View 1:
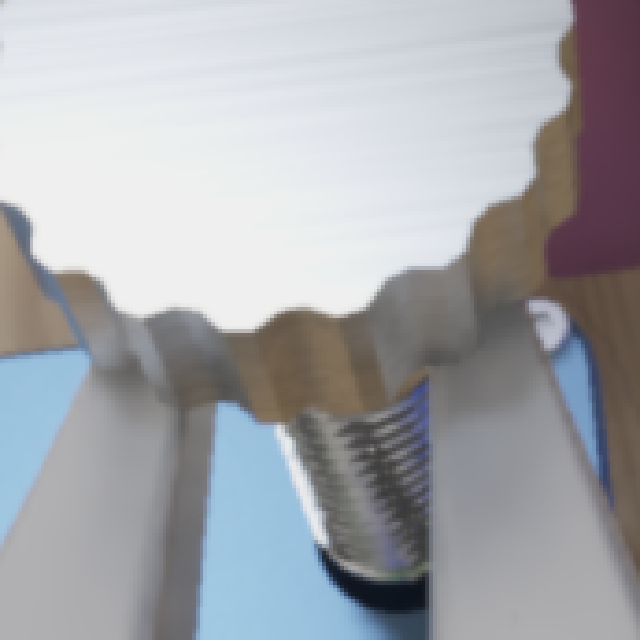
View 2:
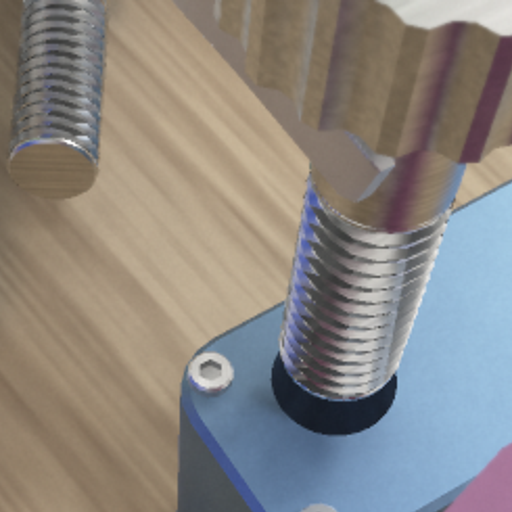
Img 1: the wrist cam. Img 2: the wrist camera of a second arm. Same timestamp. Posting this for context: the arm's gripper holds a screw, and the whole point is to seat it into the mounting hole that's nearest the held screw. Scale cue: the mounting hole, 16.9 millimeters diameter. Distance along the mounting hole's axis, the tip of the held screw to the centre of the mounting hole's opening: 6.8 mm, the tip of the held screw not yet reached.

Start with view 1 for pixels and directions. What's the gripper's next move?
It's lined up and straight, so slide it straight in.
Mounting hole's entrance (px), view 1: (405, 522)
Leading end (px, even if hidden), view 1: (398, 496)
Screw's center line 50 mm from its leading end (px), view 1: (324, 224)
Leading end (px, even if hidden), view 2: (338, 350)
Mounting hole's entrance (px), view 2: (334, 379)
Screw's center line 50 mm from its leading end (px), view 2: (413, 60)
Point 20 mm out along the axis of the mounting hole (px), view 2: (355, 294)
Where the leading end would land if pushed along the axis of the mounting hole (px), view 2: (332, 377)
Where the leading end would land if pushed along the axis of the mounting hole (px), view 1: (405, 526)
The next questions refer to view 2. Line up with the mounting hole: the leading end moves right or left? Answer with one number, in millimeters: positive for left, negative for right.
-0.3
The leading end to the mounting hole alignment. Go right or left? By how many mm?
Right, 0.3 mm
